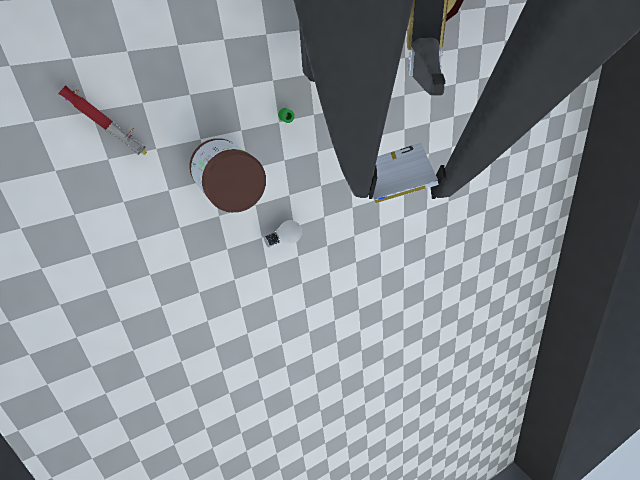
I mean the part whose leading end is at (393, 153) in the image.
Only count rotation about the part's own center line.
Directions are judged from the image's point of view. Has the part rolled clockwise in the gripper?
no
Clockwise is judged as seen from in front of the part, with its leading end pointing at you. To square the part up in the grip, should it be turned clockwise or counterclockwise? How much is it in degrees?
counterclockwise, 20°
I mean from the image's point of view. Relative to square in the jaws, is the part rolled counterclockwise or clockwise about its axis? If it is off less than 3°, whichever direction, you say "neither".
counterclockwise
